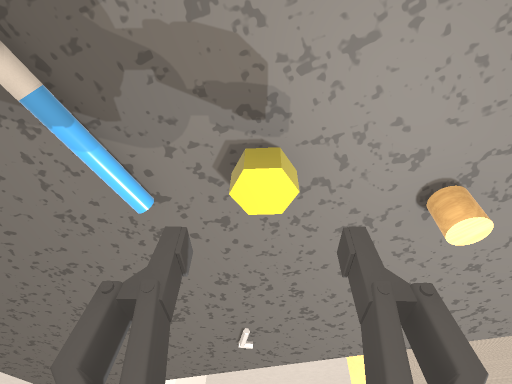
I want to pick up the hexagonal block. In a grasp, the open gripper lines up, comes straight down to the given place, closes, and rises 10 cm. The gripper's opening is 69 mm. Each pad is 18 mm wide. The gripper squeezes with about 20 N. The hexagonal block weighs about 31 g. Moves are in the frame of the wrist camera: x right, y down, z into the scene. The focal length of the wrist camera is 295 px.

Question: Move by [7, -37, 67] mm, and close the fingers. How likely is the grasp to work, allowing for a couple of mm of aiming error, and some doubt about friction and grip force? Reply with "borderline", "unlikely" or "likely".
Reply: likely
